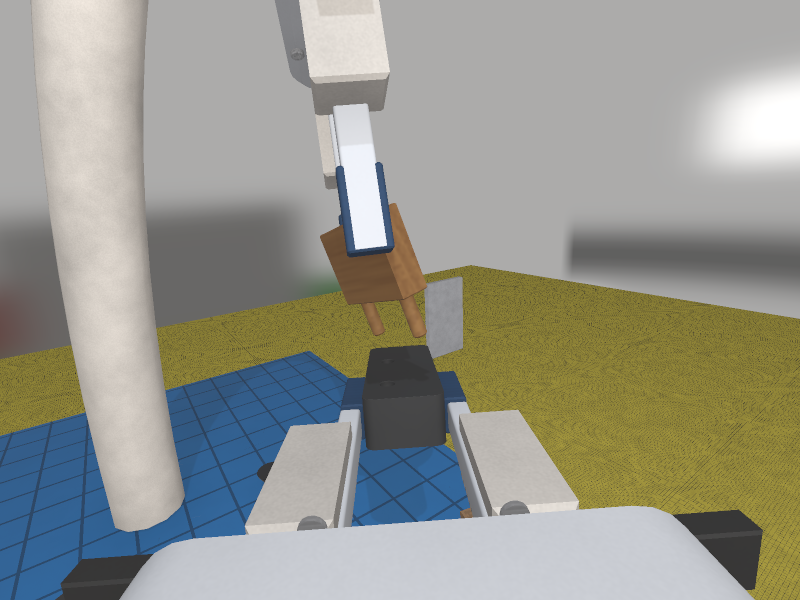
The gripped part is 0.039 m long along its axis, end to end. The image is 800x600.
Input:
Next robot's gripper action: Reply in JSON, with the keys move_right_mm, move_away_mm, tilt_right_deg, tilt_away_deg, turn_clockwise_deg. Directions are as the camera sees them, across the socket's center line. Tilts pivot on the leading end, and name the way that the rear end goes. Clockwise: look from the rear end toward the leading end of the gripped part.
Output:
{"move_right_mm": -4.7, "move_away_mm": 9.8, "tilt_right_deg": 17, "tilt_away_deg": 2, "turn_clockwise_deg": 33}

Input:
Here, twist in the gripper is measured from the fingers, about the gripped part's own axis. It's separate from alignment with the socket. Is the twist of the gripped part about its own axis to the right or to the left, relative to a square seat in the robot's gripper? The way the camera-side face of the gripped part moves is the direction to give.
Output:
right
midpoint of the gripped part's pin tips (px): (398, 334)
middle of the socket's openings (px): (387, 371)
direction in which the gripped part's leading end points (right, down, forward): [0.36, 0.92, 0.17]
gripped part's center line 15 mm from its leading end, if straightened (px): (395, 289)
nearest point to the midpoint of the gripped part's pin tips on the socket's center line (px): (384, 329)
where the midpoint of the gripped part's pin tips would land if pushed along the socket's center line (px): (401, 379)
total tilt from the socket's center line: 17°
